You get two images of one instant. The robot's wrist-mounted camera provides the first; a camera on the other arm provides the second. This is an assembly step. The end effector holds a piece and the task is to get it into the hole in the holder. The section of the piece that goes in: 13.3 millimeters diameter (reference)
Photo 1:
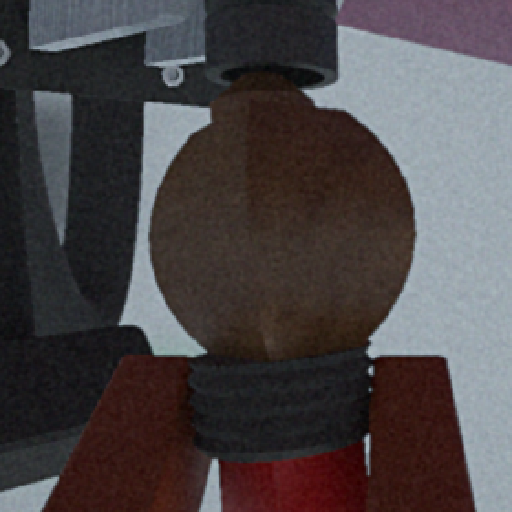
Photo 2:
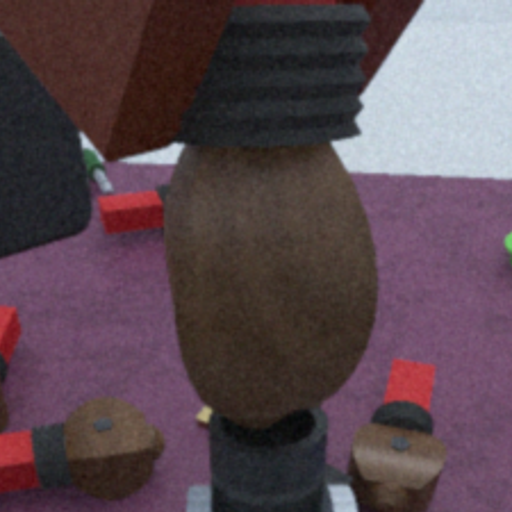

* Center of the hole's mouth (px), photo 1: x=273, y=77
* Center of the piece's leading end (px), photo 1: x=261, y=79
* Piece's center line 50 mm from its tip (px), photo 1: x=290, y=468
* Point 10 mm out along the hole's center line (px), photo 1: x=275, y=154
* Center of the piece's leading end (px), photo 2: x=255, y=419
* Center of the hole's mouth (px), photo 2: x=268, y=421
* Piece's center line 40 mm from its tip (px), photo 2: x=256, y=79
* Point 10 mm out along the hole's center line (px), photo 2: x=268, y=355
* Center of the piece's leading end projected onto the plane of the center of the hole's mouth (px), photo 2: x=255, y=421
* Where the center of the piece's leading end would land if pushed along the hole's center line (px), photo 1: x=260, y=75
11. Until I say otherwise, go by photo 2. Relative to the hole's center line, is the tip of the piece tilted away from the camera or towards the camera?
Towards
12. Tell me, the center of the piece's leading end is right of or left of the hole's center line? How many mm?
Left, 2 mm
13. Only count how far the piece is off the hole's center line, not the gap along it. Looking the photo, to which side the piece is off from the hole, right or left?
Left
